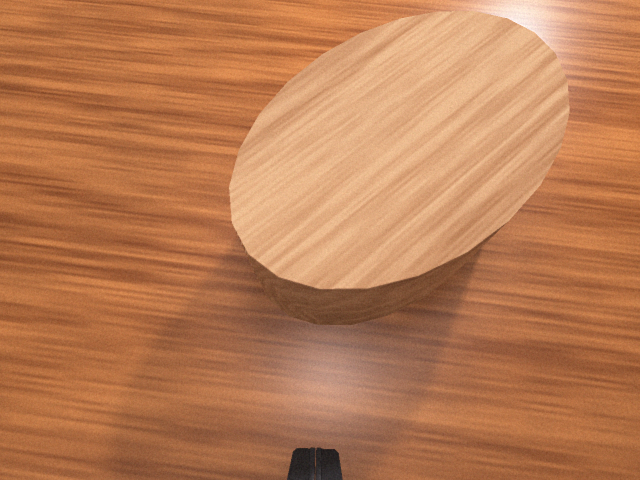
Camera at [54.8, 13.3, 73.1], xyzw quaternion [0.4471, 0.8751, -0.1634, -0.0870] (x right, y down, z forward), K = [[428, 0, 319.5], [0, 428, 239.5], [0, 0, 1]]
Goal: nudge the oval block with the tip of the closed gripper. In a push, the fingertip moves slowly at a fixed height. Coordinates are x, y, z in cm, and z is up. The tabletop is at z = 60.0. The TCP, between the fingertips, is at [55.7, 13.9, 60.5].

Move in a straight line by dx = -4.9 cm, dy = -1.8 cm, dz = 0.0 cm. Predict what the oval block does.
It slides along with almost no turn.

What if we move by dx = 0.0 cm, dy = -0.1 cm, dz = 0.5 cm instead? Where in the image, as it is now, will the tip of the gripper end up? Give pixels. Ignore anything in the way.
[311, 453]
